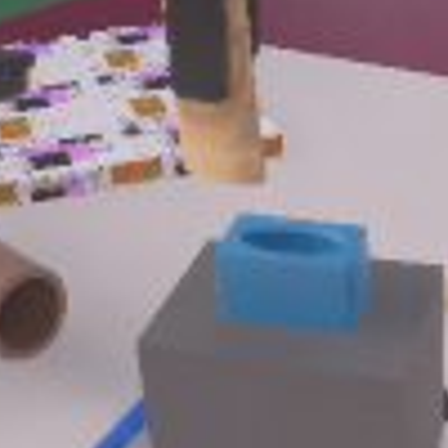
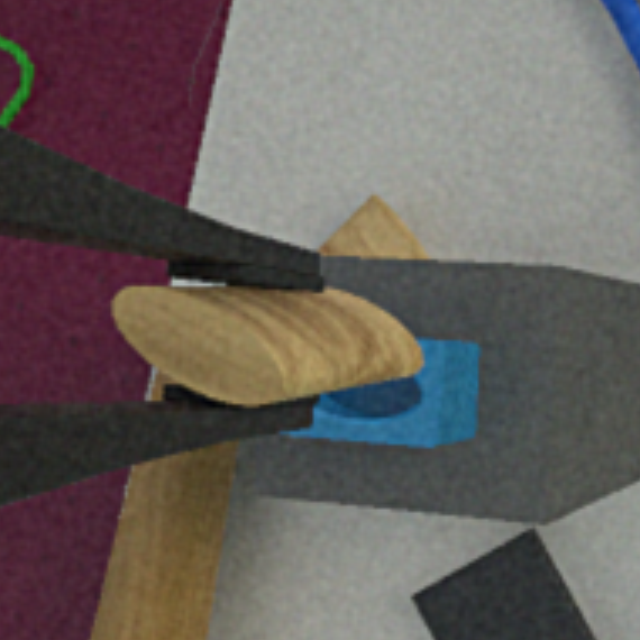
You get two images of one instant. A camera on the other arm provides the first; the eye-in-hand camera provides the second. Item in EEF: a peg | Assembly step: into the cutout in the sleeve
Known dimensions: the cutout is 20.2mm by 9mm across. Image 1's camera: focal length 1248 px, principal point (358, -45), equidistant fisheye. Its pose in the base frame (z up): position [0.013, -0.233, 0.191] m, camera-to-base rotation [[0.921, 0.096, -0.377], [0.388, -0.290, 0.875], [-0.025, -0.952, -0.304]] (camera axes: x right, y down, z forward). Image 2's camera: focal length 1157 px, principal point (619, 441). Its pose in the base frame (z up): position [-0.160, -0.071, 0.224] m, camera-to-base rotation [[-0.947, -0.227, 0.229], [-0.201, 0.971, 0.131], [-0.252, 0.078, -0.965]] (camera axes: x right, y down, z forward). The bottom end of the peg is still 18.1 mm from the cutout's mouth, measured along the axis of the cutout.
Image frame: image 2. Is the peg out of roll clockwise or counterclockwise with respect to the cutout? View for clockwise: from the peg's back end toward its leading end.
Clockwise
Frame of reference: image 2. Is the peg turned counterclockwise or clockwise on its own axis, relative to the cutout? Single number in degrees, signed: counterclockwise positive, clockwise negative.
-24
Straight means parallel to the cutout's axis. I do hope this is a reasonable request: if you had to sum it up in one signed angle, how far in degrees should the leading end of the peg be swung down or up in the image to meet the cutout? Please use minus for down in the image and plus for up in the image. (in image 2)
-3°
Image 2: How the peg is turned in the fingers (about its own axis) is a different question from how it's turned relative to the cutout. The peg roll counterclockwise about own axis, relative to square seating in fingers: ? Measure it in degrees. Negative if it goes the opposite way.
-24
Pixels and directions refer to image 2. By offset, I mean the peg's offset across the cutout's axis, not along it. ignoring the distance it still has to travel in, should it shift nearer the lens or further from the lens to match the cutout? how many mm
further from the lens, 10.0 mm
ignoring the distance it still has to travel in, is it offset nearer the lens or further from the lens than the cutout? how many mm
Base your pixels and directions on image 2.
nearer the lens, 10.0 mm
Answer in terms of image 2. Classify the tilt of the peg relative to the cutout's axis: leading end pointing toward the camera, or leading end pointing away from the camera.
Away
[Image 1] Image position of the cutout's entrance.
(292, 239)
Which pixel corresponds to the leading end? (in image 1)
(224, 171)
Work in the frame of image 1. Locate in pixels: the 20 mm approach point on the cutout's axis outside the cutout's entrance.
(286, 146)
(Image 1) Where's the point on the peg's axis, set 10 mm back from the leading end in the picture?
(217, 120)
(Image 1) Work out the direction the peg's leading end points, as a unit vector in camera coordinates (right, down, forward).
[0.08, 0.97, 0.25]
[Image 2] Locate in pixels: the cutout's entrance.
(355, 388)
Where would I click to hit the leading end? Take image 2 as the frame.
(357, 332)
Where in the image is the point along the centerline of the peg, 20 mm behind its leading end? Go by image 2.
(286, 337)
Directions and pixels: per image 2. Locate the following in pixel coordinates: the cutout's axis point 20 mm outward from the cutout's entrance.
(283, 394)
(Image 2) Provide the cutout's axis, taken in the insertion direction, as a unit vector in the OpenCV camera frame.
[0.25, -0.08, 0.96]
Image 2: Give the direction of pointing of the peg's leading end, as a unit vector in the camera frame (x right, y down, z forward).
[0.18, -0.13, 0.97]
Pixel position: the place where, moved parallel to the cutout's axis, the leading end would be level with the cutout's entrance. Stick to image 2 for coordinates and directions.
(416, 333)
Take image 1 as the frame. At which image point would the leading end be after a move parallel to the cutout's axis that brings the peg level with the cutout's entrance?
(231, 256)
